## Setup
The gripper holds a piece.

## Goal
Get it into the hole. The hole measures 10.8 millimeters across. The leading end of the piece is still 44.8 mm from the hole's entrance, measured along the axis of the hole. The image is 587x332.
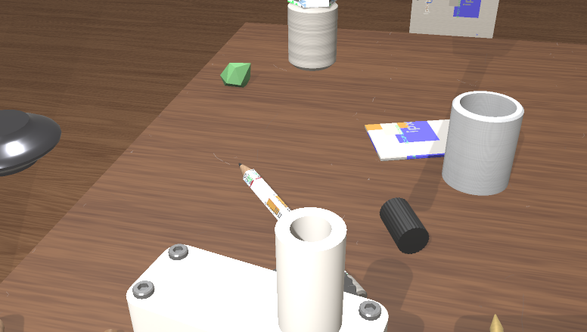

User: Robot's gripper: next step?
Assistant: It's lined up and straight, so push it straight in.
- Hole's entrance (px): (310, 228)
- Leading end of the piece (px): (312, 63)
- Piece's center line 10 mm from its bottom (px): (312, 17)
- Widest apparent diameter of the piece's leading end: 38 px
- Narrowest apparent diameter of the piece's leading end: 14 px
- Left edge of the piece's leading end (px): (293, 63)
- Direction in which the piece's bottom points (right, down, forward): [0.01, 0.85, 0.52]
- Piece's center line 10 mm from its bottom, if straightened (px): (312, 17)
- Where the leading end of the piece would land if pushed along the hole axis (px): (310, 228)
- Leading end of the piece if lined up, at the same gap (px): (312, 63)
